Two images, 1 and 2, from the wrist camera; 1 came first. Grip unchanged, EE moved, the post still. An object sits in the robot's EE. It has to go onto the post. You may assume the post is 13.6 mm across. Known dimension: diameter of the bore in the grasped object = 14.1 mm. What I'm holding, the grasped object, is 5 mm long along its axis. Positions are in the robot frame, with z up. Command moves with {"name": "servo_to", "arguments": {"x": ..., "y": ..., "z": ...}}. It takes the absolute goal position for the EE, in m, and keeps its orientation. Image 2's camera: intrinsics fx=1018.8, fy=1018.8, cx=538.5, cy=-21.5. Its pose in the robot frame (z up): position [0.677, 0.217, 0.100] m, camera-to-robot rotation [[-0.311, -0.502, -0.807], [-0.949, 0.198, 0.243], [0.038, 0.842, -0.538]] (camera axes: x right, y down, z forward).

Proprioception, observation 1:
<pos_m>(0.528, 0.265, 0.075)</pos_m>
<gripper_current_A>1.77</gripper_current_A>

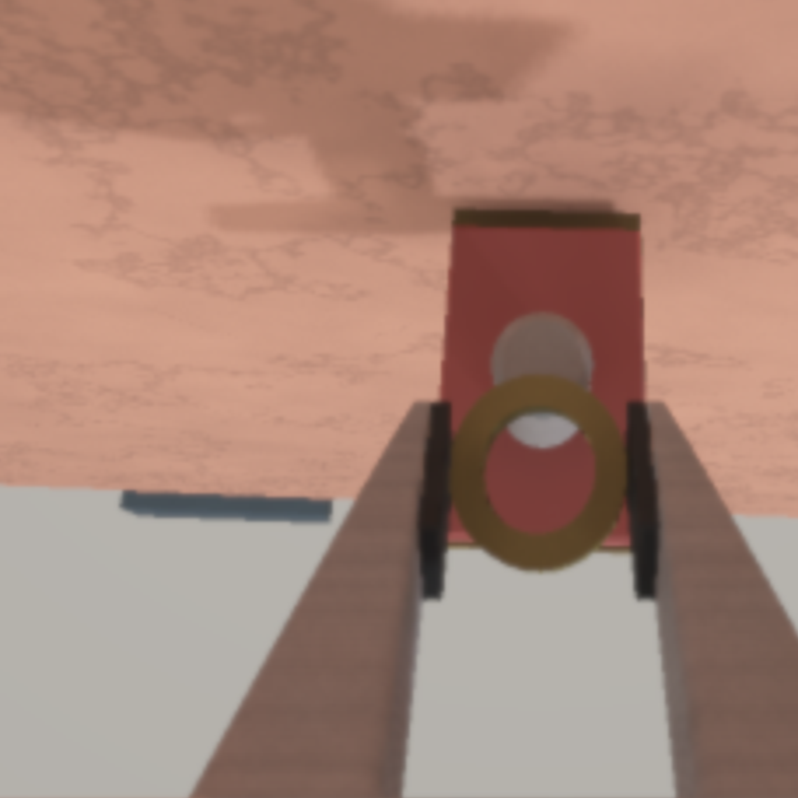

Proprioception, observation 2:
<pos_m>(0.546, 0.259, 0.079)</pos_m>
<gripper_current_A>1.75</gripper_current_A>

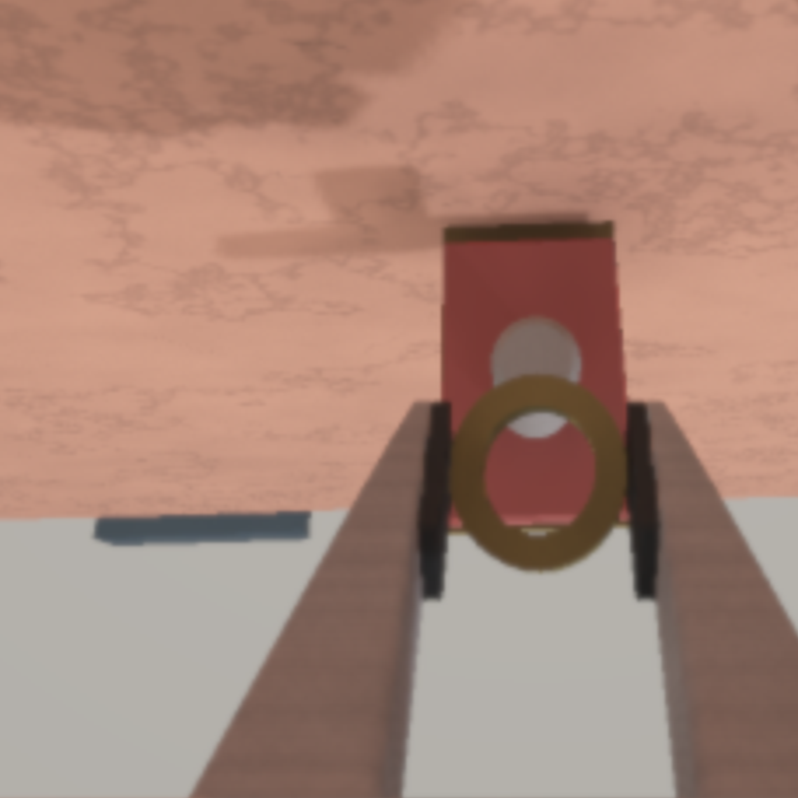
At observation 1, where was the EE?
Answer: (0.528, 0.265, 0.075)
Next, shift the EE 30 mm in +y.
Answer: {"name": "servo_to", "arguments": {"x": 0.546, "y": 0.289, "z": 0.079}}
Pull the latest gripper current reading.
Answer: 1.75 A
